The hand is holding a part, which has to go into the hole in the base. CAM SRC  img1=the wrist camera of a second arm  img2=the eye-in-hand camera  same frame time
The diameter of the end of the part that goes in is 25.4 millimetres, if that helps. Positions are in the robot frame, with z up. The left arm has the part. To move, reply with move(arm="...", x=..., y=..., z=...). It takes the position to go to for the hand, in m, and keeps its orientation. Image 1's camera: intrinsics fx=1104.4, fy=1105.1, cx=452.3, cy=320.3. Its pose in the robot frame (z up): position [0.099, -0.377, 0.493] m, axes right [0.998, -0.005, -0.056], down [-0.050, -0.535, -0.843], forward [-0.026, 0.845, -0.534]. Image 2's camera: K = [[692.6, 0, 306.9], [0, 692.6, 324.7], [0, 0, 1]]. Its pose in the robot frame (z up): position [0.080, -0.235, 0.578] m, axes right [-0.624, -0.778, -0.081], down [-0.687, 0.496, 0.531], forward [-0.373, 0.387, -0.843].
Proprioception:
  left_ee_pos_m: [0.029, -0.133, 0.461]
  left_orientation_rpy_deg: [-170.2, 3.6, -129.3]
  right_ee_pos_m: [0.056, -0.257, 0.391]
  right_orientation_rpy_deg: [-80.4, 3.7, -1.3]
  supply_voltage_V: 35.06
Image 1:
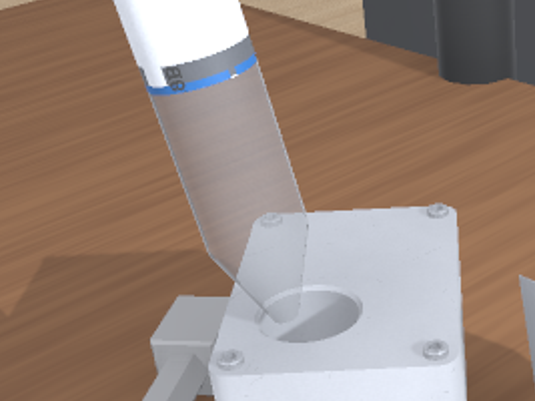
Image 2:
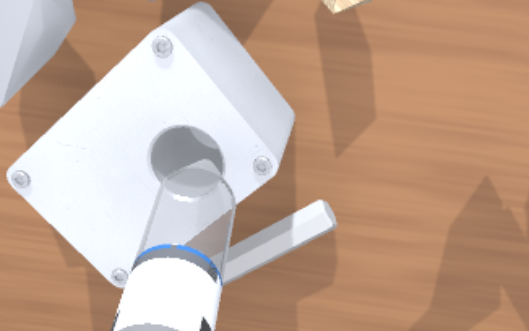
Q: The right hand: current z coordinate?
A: 0.391
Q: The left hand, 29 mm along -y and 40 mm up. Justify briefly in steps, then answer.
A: Now at [0.029, -0.133, 0.461]
Move by [0.000, -0.029, 0.040]
x: 0.029 + 0.000 = 0.029
y: -0.133 - 0.029 = -0.162
z: 0.461 + 0.040 = 0.501
Answer: move(arm="left", x=0.029, y=-0.162, z=0.501)
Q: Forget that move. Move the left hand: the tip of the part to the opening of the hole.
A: move(arm="left", x=0.034, y=-0.127, z=0.458)
